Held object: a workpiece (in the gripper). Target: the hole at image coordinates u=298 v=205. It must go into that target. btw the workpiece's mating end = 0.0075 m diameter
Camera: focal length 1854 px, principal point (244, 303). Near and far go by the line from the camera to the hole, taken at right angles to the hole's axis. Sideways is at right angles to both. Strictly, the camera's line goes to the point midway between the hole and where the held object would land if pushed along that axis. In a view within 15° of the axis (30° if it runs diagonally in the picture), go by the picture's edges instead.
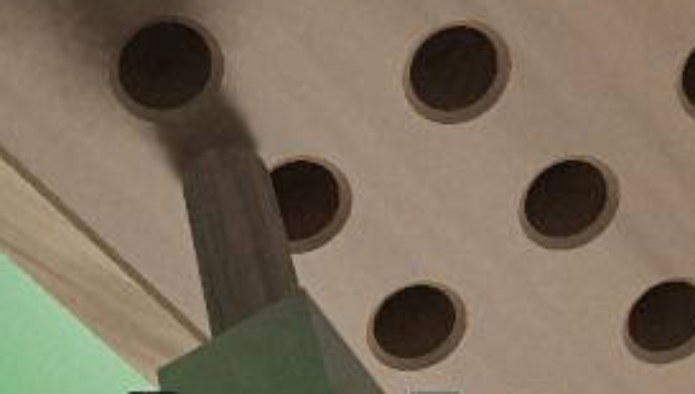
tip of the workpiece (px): (225, 183)
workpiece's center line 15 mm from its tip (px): (250, 288)
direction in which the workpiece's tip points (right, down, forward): [-0.14, -0.60, 0.79]
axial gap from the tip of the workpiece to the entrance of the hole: 2 mm
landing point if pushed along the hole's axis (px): (221, 171)
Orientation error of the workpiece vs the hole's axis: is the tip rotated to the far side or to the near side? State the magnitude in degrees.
5 degrees to the near side
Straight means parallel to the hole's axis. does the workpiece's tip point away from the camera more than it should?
no
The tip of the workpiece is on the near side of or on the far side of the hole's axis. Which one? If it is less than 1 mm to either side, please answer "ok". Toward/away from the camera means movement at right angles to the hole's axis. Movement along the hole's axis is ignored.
near side
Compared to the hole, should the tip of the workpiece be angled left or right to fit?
Left.
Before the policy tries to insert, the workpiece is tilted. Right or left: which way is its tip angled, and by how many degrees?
Right, 6 degrees
